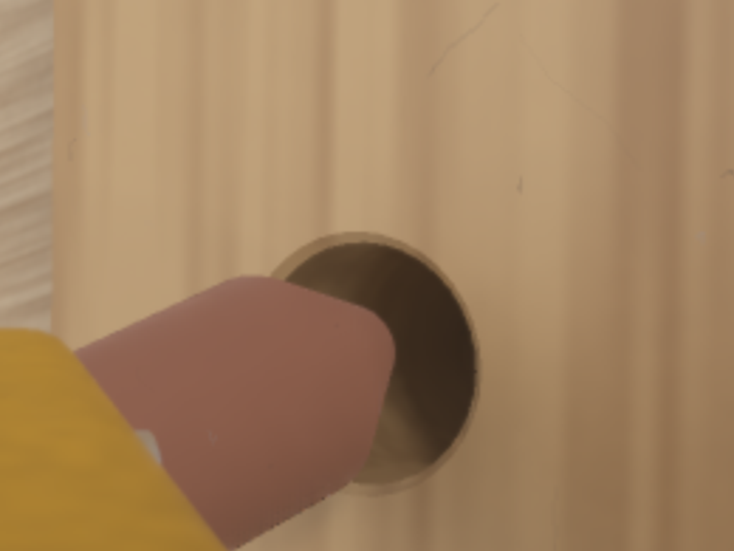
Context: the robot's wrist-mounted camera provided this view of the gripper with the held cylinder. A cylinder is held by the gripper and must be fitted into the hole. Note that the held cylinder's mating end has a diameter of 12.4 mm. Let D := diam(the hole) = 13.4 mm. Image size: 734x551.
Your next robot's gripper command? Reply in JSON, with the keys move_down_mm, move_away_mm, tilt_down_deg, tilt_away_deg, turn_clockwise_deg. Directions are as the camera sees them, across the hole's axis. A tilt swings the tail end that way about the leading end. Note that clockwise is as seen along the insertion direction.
{"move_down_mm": 1.1, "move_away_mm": 0.8, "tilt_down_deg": -14, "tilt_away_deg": -10, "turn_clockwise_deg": 0}
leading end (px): (361, 343)
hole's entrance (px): (357, 364)
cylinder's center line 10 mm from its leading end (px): (245, 403)
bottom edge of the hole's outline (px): (374, 485)
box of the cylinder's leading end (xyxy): [328, 306, 395, 381]
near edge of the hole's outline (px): (469, 351)
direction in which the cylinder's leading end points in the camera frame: [0.76, -0.28, 0.59]
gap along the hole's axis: 0.8 mm
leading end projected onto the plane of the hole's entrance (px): (368, 343)
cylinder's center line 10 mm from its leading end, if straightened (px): (261, 354)
